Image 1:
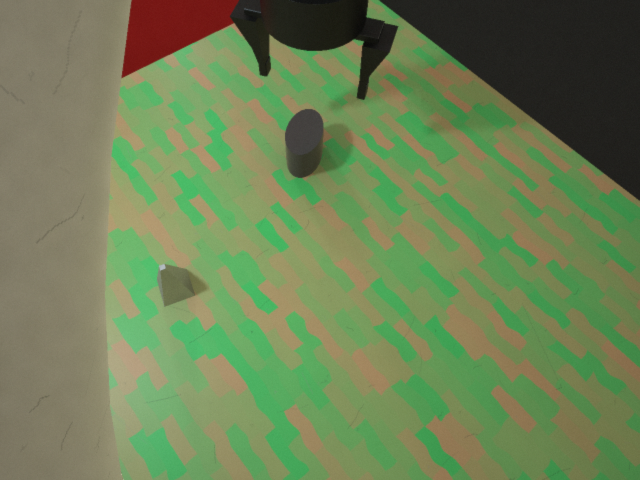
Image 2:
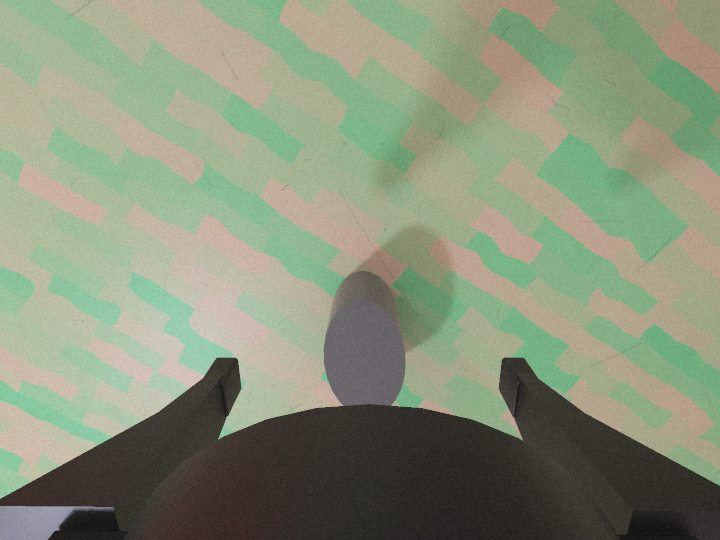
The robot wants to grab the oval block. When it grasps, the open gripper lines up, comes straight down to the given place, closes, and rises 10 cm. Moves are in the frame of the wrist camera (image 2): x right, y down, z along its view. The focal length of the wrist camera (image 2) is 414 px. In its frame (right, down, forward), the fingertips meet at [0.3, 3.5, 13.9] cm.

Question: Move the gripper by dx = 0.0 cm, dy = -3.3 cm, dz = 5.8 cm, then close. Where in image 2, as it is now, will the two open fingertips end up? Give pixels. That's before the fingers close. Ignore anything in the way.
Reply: [275, 275] and [458, 274]

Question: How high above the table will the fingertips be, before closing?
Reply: 1.7 cm

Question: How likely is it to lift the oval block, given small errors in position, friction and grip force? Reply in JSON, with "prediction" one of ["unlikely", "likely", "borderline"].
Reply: {"prediction": "unlikely"}

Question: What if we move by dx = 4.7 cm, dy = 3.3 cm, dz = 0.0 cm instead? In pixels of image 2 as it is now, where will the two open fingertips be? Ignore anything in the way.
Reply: [378, 471] and [639, 472]
